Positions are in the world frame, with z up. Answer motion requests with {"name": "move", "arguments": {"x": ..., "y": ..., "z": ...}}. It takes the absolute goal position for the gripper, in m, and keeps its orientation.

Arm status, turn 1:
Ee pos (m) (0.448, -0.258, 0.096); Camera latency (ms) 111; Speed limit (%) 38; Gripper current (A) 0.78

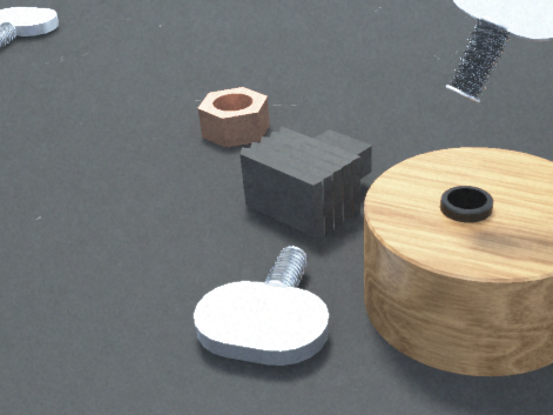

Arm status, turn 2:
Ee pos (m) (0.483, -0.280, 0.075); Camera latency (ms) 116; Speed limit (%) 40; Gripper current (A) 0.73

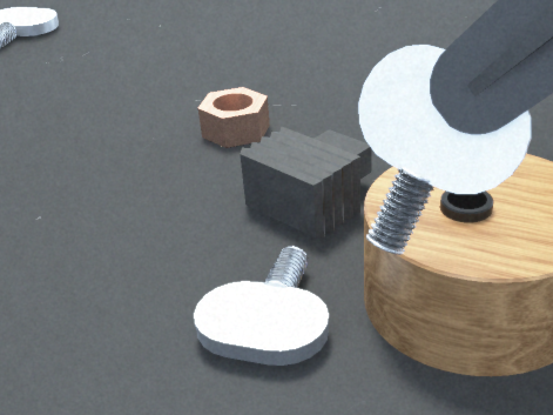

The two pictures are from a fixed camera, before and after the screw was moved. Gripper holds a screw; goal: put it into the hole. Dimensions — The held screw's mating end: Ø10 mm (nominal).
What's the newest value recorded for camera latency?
116 ms

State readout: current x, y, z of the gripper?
(0.483, -0.280, 0.075)

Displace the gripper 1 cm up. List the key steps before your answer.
Now at (0.483, -0.280, 0.075)
Move by (0.000, 0.000, 0.010)
x: 0.483 + 0.000 = 0.483
y: -0.280 + 0.000 = -0.280
z: 0.075 + 0.010 = 0.085
So: {"name": "move", "arguments": {"x": 0.483, "y": -0.280, "z": 0.085}}

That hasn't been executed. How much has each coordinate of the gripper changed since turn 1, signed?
(0.035, -0.022, -0.021)
